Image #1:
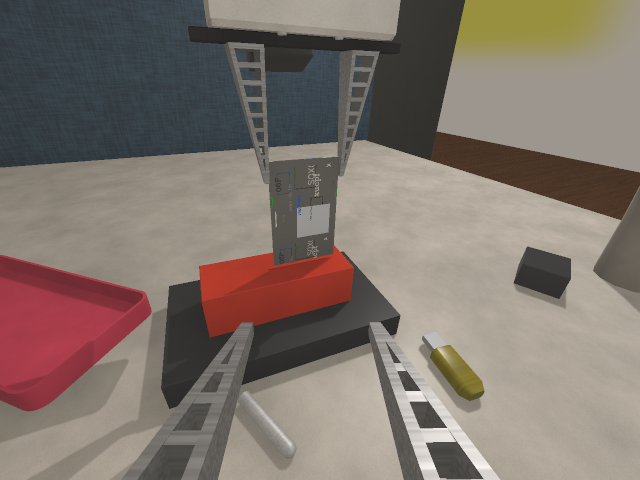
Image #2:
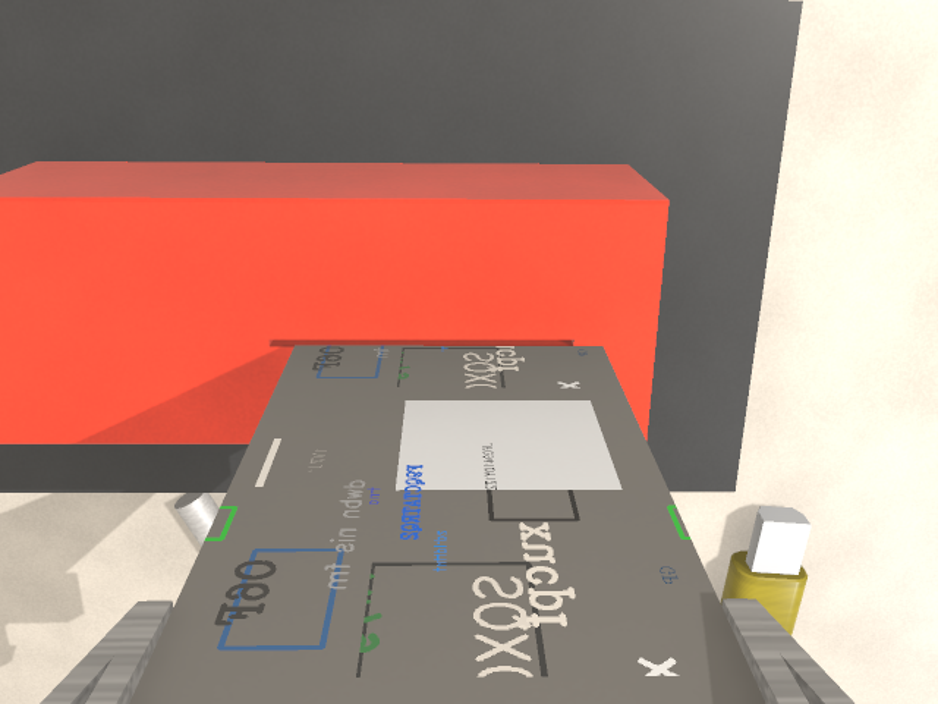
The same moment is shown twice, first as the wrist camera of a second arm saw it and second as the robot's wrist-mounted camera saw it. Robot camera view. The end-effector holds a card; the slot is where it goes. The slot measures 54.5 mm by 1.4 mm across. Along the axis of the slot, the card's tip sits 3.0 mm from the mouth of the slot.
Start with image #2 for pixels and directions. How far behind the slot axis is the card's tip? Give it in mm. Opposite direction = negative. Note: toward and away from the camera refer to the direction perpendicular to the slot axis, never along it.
-1
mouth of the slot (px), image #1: x=299, y=263
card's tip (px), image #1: x=304, y=259
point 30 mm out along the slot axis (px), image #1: x=299, y=232
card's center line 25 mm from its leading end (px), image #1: x=304, y=234
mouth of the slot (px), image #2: x=422, y=343
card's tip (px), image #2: x=449, y=347
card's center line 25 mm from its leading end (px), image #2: x=449, y=408
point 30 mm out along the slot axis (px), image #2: x=415, y=416
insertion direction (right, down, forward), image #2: [-0.02, -0.36, 0.93]
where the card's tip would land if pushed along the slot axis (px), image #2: x=449, y=341
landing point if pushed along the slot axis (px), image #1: x=304, y=262
